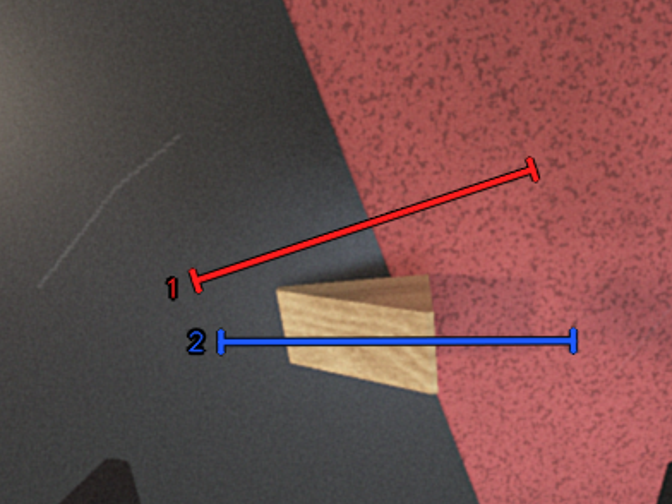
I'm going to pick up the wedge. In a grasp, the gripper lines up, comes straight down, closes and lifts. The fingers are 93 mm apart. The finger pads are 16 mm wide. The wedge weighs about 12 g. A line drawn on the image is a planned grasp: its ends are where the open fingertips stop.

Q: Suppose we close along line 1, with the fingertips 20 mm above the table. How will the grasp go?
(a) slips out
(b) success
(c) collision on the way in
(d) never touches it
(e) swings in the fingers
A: d
